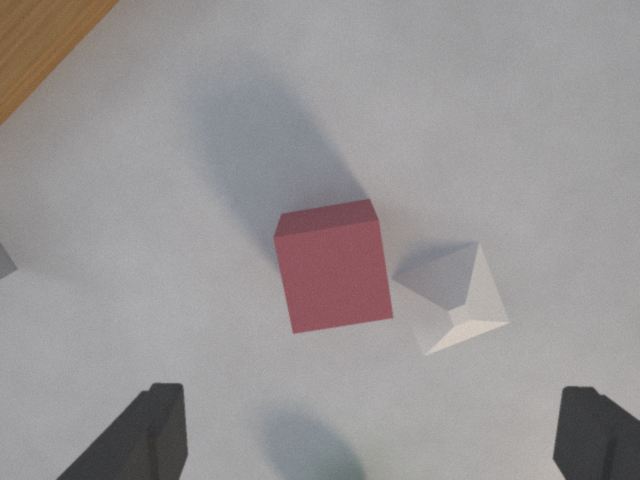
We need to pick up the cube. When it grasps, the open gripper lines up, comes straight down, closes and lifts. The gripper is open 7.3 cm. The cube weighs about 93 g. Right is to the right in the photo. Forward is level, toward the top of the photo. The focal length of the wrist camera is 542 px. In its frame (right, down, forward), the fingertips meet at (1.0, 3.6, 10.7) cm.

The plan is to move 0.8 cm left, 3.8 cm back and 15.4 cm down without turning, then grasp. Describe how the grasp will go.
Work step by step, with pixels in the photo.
Open fingertips: (250, 303) and (399, 304)
Their height above the table: 2.9 cm
Way in: clear.
The fingers overlap it by 1.8 cm from their tips.
Width at the pads: 4.7 cm
Once gripped, the pads press on it head-on.
Weight: about 93 g
Center of mass: (333, 262), 2.0 cm horizontally from the middle of where it's gripped
The pads can hold that.
Answer: It's held firmly, and lifts cleanly.
